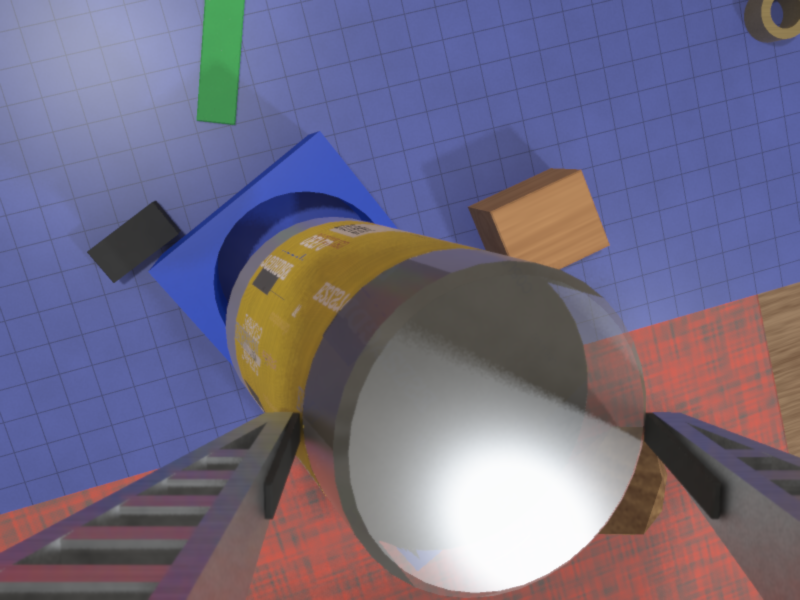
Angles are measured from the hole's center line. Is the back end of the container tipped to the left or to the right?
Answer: right

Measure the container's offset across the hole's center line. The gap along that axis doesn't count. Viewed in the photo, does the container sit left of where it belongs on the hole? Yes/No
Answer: No

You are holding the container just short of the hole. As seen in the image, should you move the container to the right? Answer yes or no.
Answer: No
